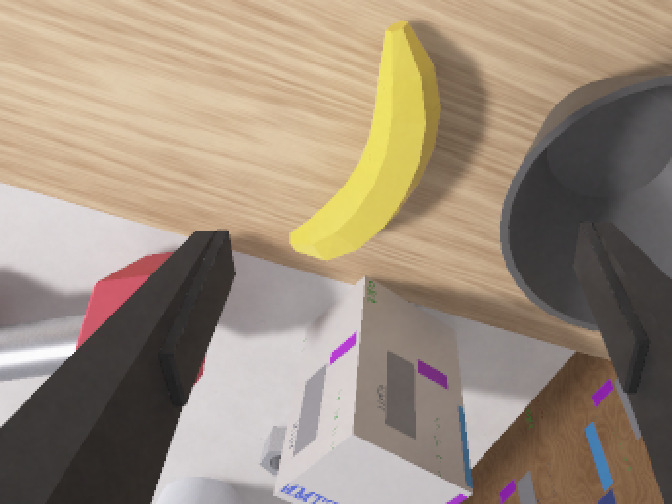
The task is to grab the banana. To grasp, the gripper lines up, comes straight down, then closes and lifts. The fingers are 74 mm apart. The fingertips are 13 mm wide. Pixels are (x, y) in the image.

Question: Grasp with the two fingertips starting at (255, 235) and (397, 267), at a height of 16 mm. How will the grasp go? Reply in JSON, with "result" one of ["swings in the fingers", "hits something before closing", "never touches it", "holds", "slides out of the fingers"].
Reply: {"result": "slides out of the fingers"}
